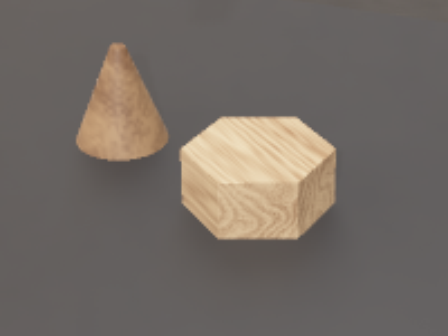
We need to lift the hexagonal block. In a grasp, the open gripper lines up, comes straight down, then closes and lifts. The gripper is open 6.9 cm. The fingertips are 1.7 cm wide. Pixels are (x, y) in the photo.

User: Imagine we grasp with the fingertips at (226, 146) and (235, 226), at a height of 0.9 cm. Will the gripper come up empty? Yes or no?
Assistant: No
